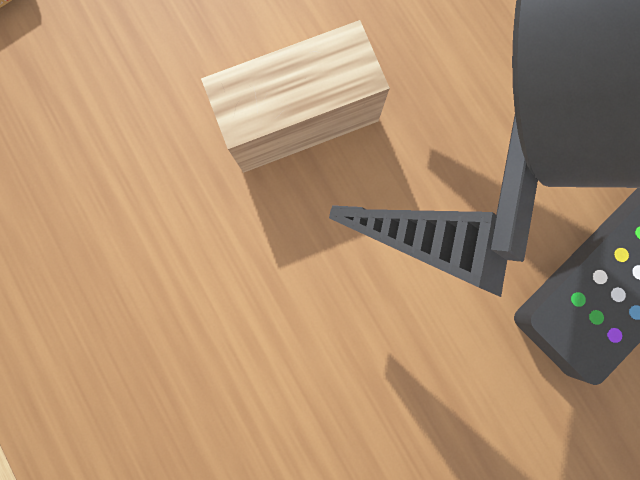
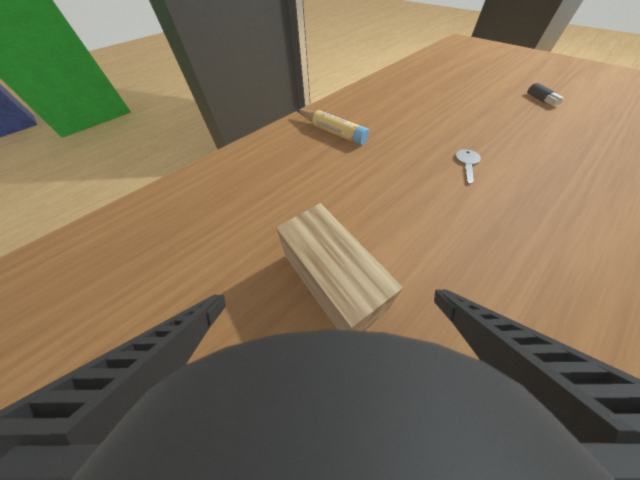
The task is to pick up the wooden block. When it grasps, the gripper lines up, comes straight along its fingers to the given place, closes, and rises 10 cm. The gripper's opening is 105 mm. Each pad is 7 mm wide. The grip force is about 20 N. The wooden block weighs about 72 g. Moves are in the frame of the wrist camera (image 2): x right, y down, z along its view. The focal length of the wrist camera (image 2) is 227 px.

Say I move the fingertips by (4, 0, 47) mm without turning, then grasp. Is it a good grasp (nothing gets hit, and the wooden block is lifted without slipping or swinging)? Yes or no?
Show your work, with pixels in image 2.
Open fingertips: (258, 282) and (406, 279)
Their height above the table: 12 mm
Way in: clear.
The fingers overlap it by 46 mm from their tips.
Width at the pads: 52 mm
Once gripped, the pads press on it about 5° from head-on.
Weight: about 72 g
Center of mass: (333, 268)
The pads can hold that.
Answer: Yes
